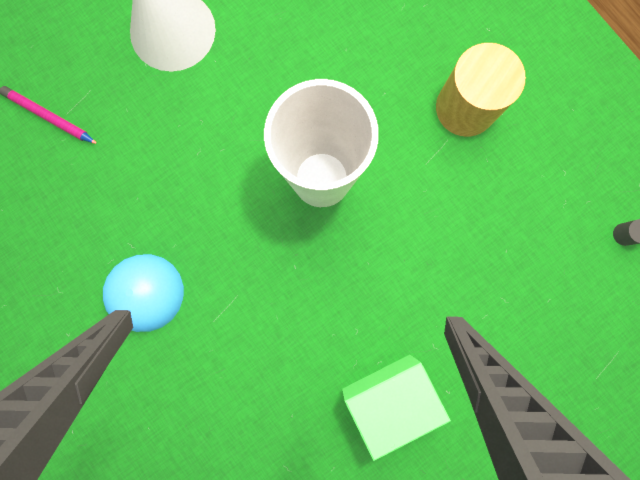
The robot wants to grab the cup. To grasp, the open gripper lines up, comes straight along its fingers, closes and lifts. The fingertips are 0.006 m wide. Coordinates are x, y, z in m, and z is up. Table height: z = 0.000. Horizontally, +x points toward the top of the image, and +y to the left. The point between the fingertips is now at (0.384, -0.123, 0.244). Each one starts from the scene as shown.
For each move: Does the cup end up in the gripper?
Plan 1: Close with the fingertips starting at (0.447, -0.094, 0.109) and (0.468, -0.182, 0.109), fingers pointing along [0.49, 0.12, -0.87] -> No.
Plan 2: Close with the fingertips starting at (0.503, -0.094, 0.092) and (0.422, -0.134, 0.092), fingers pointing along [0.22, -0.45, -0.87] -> No.
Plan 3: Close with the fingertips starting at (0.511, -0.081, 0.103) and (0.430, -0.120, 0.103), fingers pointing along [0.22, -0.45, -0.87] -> No.
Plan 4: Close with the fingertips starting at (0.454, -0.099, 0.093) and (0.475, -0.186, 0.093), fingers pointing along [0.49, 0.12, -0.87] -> No.
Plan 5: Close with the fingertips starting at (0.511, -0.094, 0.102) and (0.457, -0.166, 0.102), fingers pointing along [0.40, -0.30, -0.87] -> Yes.
